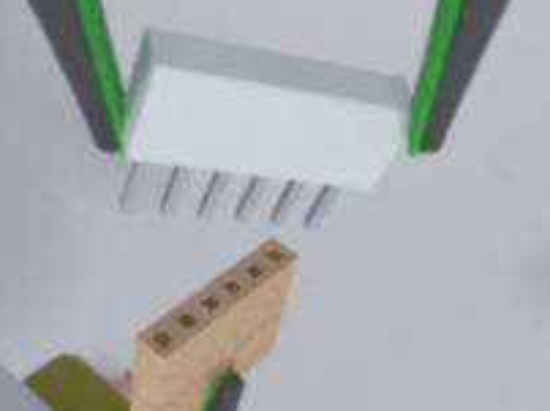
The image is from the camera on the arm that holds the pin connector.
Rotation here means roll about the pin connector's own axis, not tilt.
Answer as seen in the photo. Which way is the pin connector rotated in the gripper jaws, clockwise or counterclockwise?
counterclockwise
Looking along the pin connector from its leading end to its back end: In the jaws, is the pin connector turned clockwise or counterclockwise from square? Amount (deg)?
13° clockwise
